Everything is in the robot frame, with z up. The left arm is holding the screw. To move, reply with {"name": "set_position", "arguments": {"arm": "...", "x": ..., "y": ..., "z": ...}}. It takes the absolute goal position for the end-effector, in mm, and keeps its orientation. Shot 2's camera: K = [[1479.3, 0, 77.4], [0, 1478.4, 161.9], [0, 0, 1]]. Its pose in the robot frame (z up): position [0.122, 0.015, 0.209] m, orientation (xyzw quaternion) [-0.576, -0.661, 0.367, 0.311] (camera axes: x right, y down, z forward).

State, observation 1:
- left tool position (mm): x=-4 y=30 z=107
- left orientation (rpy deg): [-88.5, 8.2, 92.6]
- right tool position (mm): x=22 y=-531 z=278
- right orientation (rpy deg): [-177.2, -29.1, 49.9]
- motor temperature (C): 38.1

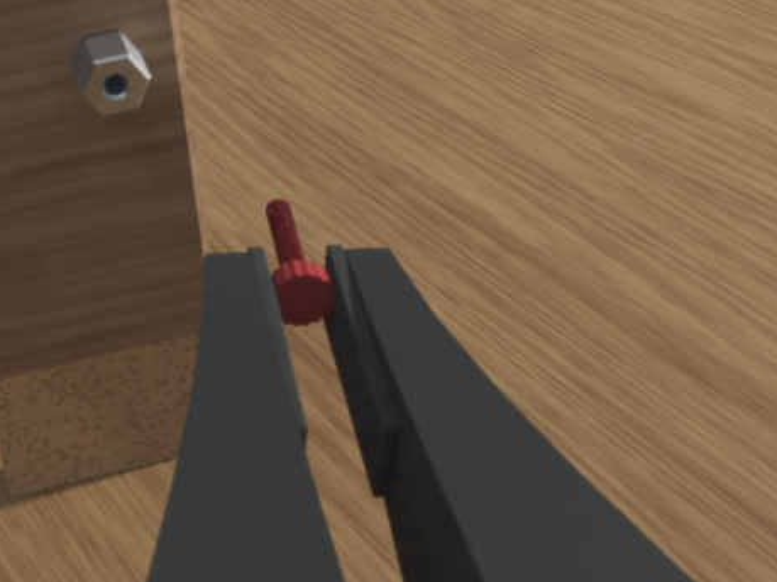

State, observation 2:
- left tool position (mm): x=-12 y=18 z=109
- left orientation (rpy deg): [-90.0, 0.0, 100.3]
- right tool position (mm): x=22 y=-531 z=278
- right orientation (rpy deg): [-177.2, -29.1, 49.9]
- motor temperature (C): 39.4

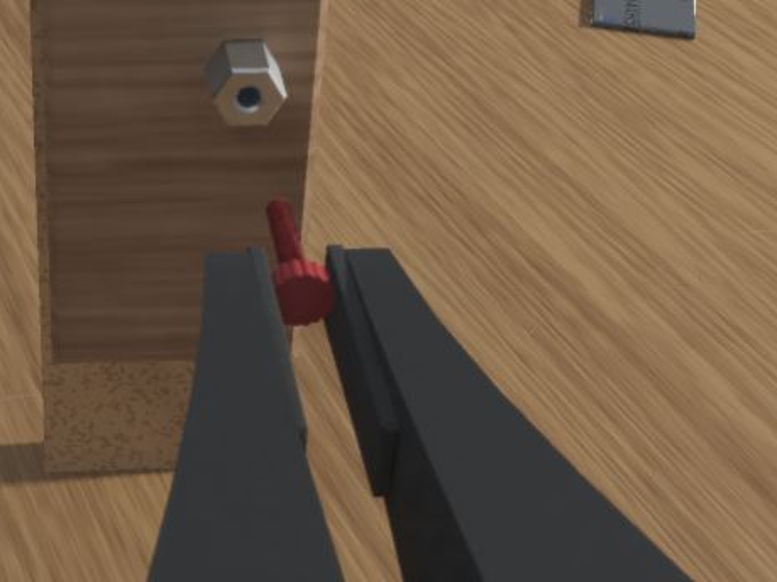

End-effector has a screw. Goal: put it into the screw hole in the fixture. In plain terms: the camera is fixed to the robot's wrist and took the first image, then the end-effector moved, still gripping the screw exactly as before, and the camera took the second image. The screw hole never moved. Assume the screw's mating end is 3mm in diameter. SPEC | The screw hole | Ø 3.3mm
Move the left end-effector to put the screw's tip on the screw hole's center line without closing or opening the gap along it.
{"name": "set_position", "arguments": {"arm": "left", "x": -12, "y": 18, "z": 109}}
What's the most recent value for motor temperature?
39.4 C
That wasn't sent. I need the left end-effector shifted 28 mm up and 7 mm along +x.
{"name": "set_position", "arguments": {"arm": "left", "x": -5, "y": 18, "z": 137}}
